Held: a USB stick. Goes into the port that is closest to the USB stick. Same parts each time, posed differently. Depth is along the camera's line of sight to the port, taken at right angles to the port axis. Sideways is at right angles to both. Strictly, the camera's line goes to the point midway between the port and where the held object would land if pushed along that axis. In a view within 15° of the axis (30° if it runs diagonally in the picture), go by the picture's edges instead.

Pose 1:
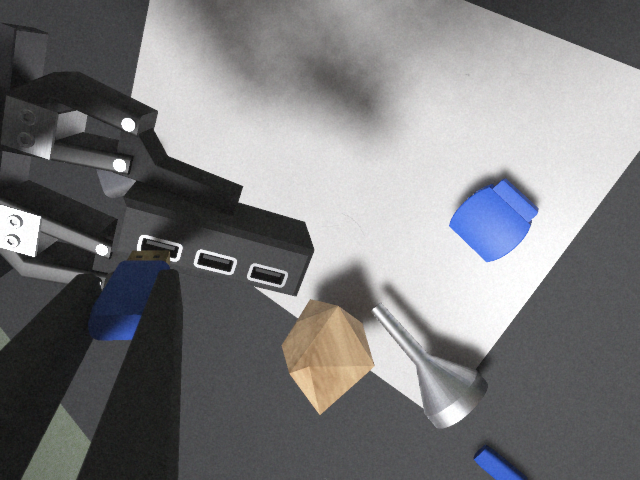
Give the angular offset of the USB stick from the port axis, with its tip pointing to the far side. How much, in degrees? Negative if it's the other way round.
+2
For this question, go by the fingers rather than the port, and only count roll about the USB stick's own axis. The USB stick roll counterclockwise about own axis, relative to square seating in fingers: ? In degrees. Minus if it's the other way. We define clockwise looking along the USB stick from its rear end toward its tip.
-4
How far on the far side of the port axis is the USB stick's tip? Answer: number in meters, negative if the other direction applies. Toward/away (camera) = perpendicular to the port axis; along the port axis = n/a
0.000
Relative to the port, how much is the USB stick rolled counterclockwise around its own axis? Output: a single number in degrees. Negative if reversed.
+16
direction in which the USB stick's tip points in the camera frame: [-0.17, -0.36, 0.92]

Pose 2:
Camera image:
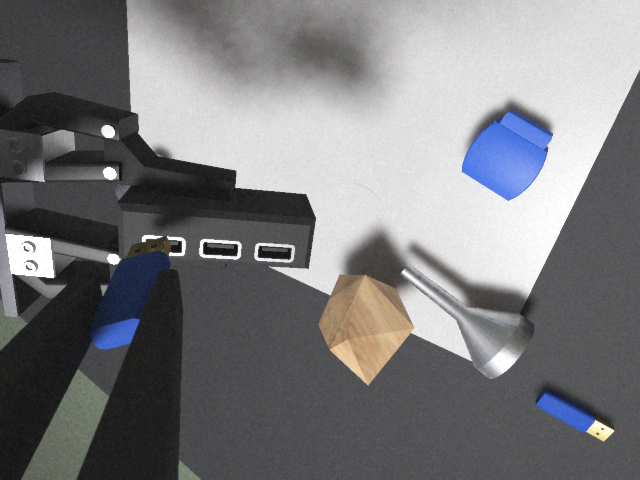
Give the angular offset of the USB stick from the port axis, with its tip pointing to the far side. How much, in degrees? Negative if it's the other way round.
-5
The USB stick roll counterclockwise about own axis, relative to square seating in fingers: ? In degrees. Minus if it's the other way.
+14
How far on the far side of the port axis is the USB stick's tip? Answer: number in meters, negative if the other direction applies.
-0.003
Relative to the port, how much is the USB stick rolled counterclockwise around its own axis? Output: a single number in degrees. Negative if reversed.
+21
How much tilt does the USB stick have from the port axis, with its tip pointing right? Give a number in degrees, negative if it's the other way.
-3
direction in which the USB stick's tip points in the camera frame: [-0.15, -0.48, 0.86]

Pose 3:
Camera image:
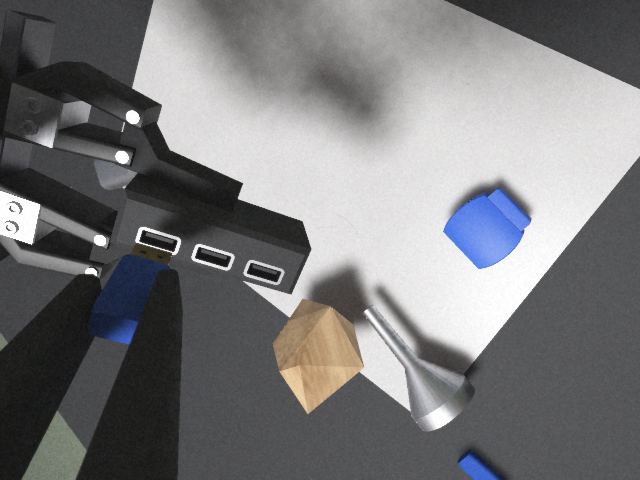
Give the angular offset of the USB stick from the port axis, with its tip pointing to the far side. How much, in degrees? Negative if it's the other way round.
0
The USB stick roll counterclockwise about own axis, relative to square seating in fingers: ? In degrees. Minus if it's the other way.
-22
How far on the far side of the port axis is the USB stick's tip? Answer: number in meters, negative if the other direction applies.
0.000
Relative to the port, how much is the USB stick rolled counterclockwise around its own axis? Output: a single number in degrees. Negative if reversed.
0
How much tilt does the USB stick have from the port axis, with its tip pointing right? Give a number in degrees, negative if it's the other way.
0
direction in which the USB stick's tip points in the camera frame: [-0.15, -0.40, 0.91]

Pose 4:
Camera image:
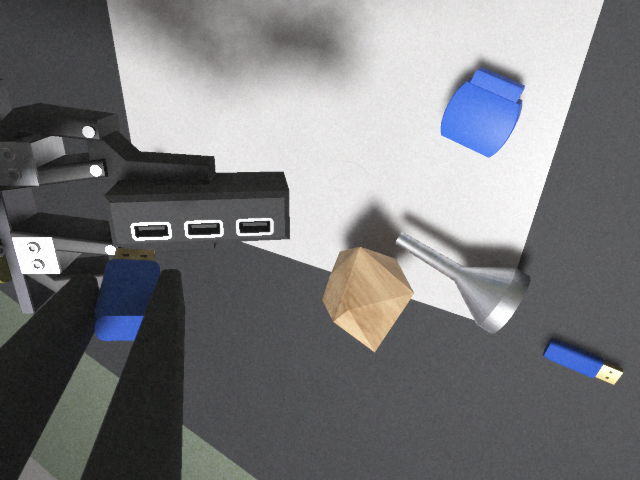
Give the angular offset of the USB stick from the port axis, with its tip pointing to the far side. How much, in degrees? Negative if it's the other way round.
+5
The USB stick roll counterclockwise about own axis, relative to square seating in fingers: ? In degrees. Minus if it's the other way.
-11
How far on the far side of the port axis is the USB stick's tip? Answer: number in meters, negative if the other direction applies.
-0.002
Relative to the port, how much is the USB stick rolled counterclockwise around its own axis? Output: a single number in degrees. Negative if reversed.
-11
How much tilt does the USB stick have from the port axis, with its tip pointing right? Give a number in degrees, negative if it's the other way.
-8
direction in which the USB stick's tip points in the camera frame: [-0.31, -0.38, 0.87]

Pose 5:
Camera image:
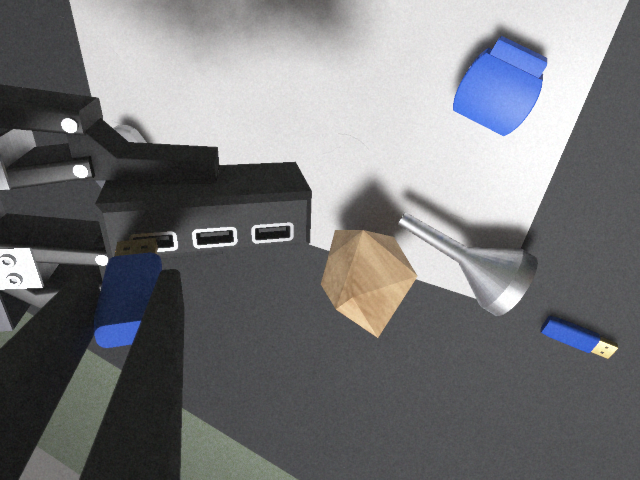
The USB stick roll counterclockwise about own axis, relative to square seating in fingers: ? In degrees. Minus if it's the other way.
0
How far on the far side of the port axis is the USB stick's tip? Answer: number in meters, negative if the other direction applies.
+0.002
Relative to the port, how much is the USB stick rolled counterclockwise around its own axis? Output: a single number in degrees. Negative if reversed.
0
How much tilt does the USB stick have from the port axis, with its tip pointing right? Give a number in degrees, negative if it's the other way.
-2
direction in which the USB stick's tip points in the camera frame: [-0.27, -0.49, 0.83]

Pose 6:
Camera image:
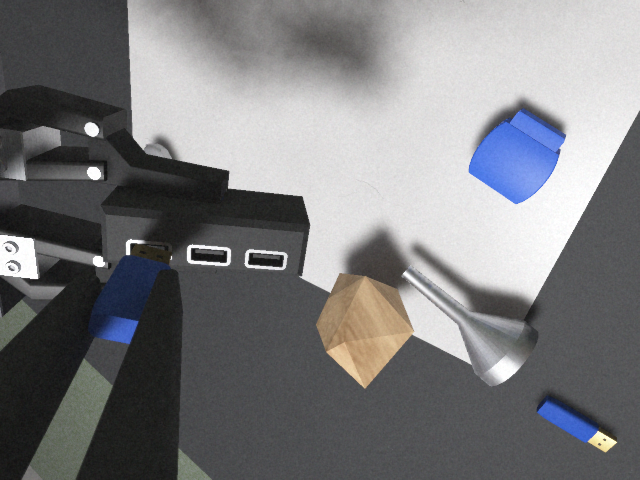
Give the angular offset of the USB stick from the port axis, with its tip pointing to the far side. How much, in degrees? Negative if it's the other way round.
+2
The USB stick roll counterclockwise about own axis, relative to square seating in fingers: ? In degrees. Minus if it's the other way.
-20
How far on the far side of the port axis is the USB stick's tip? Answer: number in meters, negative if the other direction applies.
-0.001
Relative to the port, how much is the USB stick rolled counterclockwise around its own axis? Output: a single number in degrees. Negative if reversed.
-12
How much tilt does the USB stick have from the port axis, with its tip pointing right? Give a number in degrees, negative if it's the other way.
0
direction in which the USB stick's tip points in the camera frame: [-0.15, -0.40, 0.91]

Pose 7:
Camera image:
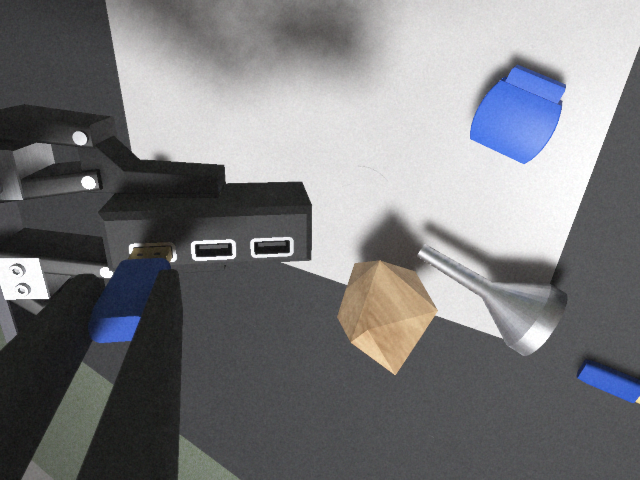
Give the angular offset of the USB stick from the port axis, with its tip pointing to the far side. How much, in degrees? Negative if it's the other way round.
0
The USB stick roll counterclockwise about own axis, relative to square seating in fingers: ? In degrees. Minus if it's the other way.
0
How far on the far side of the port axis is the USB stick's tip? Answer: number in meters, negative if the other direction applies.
0.000
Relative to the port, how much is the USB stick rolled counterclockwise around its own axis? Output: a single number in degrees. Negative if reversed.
0
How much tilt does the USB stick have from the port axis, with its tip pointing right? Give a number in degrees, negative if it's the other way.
0
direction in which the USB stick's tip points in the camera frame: [-0.15, -0.40, 0.91]

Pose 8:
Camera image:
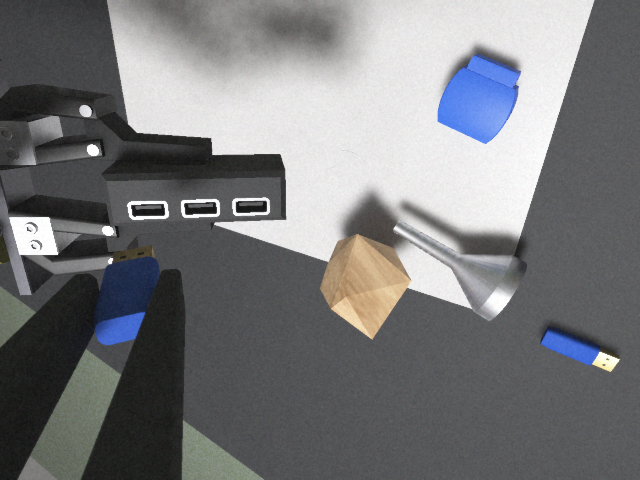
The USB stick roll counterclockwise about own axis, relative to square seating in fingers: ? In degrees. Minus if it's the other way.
+5
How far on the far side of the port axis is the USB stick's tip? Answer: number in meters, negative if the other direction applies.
+0.004
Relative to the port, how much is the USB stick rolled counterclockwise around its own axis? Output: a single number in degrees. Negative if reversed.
+5
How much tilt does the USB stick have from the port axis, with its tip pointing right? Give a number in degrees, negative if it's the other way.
-8
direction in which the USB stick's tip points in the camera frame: [-0.32, -0.38, 0.87]
